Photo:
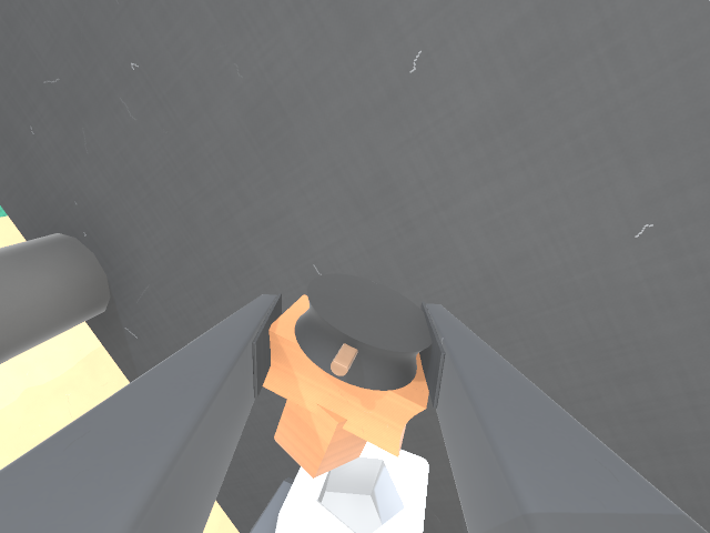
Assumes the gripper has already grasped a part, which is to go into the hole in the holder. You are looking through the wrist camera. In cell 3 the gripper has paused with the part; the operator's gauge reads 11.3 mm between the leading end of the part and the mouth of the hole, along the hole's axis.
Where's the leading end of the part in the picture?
(317, 438)

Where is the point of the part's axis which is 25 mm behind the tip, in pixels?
(340, 382)

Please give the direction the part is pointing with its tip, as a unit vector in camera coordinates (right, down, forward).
[-0.32, 0.86, 0.40]

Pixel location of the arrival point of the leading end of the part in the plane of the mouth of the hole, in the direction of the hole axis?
(312, 461)

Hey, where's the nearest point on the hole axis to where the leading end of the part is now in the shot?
(369, 464)

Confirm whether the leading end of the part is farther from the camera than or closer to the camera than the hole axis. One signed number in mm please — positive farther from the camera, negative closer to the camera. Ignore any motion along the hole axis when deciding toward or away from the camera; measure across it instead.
3.3

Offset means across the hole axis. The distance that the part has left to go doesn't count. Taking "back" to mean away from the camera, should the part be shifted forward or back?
forward

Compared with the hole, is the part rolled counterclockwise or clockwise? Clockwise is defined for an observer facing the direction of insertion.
Clockwise

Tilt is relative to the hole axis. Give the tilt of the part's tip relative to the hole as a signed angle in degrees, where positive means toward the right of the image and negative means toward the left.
-7°

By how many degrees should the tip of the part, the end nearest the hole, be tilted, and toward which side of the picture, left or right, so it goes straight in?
7° to the right

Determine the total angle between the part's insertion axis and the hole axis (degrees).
7
